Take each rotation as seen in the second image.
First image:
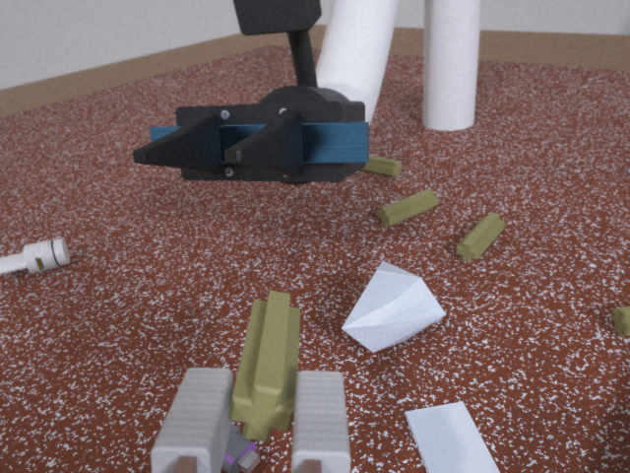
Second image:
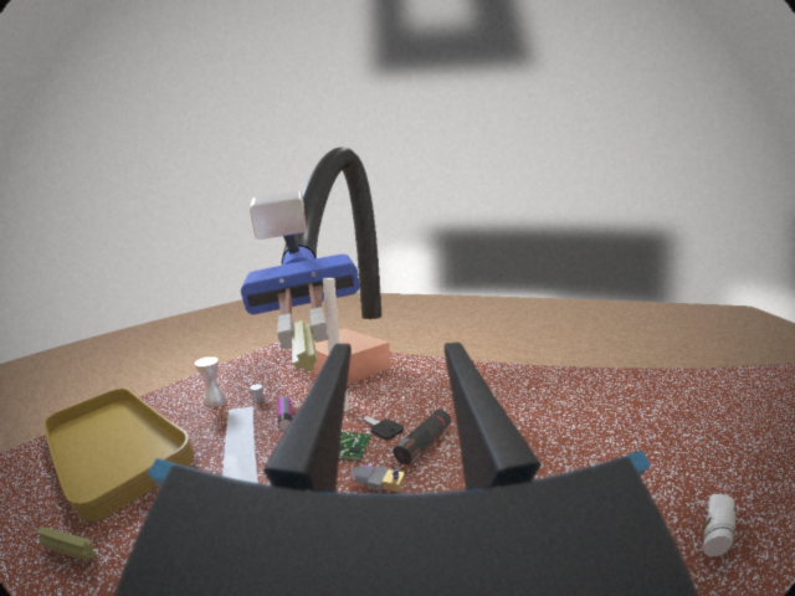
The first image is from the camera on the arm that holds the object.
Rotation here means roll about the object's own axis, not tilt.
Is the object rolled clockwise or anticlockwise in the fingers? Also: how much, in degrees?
anticlockwise, 12 degrees

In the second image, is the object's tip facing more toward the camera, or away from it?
toward
